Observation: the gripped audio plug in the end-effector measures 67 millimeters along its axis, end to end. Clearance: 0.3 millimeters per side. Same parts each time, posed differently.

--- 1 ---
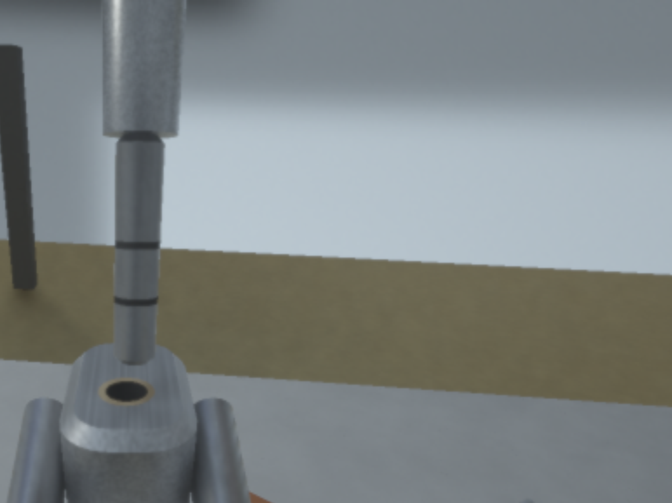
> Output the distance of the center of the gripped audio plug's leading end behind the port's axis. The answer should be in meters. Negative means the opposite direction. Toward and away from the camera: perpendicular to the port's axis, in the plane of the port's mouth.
-0.0010

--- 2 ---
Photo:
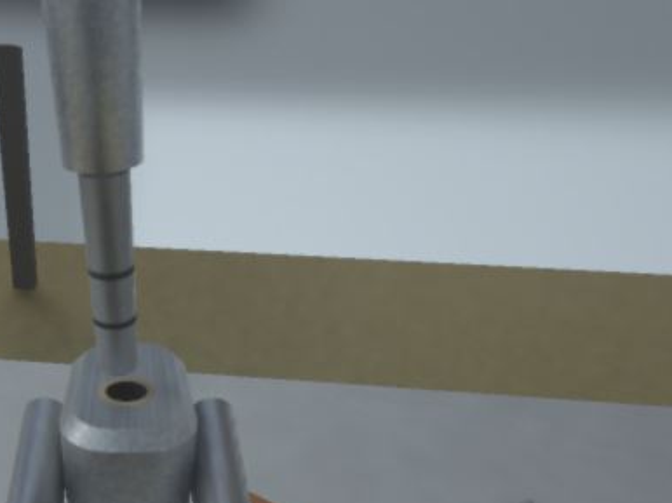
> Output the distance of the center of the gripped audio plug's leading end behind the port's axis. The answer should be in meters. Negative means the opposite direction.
0.0010

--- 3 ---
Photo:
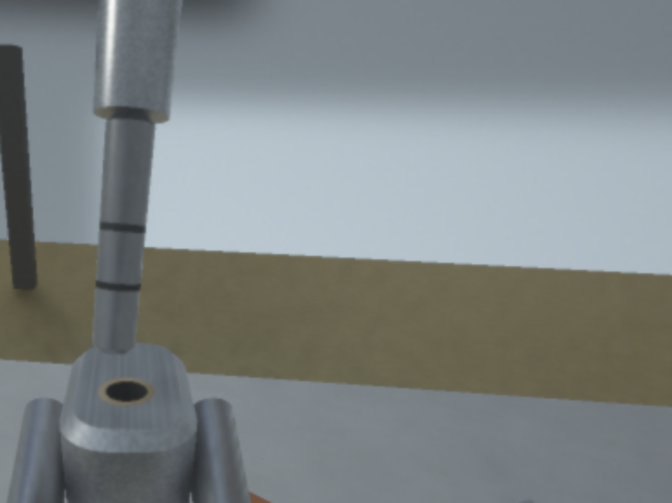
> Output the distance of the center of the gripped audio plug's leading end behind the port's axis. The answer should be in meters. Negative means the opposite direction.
-0.0026

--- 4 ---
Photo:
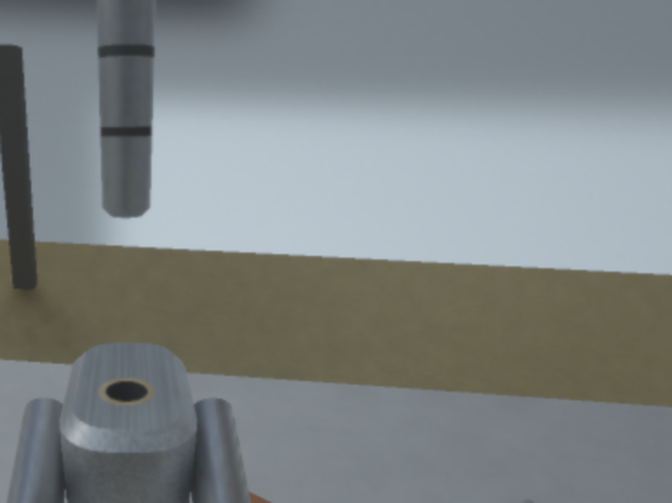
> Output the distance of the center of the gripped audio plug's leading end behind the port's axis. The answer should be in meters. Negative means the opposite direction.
0.0000

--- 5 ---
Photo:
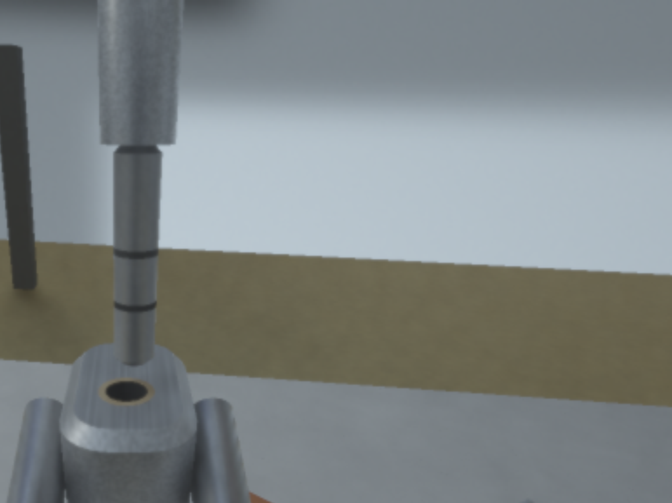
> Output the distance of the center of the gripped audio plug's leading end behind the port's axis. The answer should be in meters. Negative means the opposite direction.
0.0018

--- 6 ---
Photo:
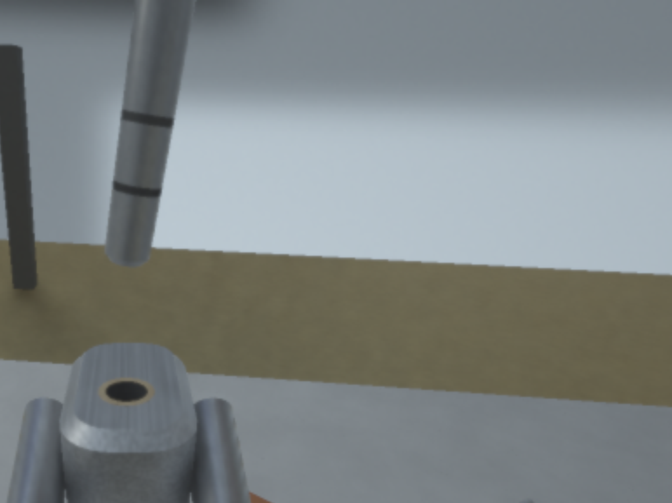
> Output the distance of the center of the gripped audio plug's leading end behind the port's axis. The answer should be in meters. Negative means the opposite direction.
0.0000

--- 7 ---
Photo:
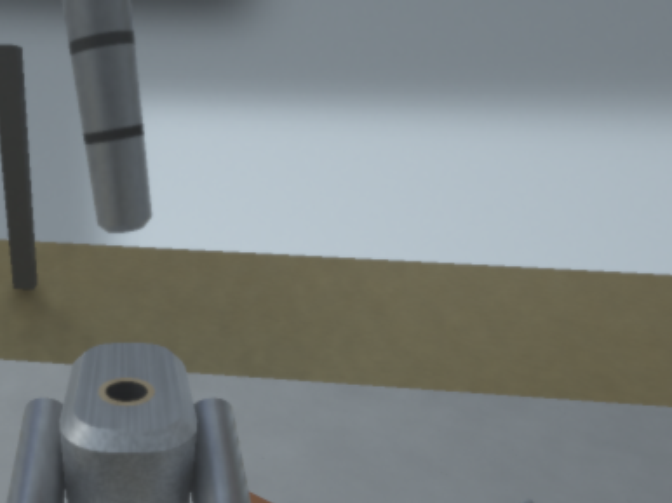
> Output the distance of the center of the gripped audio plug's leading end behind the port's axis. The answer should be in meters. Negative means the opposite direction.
-0.0091

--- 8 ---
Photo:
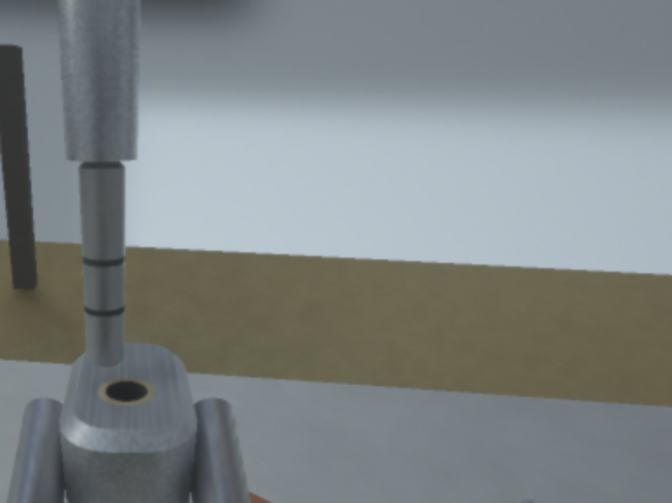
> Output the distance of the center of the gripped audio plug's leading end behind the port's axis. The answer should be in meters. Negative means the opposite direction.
0.0051
